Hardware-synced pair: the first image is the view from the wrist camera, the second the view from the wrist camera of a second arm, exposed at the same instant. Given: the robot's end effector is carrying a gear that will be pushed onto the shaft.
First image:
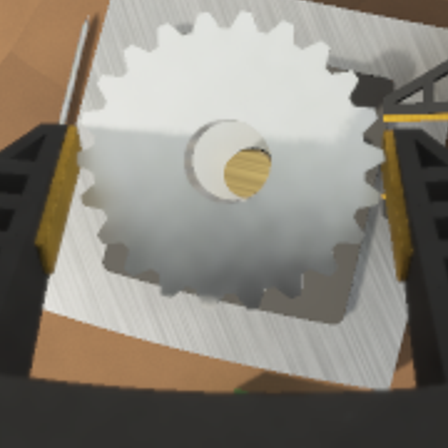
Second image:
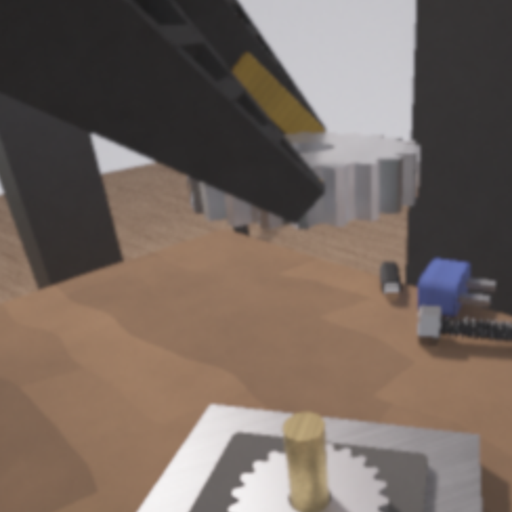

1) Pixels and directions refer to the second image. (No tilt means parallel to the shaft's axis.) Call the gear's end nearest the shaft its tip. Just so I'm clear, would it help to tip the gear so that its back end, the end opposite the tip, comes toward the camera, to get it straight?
Yes
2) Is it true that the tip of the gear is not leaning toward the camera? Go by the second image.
No
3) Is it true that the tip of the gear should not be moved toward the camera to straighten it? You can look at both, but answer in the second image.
Yes
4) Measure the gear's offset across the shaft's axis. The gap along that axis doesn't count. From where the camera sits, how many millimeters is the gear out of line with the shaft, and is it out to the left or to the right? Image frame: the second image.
4.4 mm, to the right
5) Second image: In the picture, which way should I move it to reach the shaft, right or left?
left
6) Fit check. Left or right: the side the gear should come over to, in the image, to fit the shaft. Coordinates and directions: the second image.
Left
